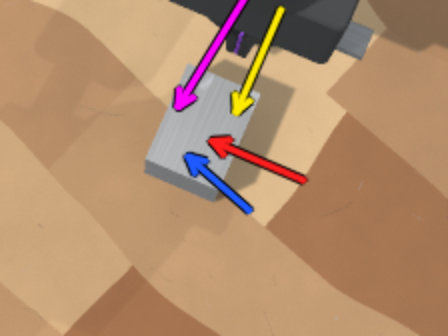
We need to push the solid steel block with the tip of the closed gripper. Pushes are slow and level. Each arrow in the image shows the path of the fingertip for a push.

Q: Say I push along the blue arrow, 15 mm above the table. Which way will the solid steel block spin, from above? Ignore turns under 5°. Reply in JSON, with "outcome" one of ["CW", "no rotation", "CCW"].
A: {"outcome": "CW"}
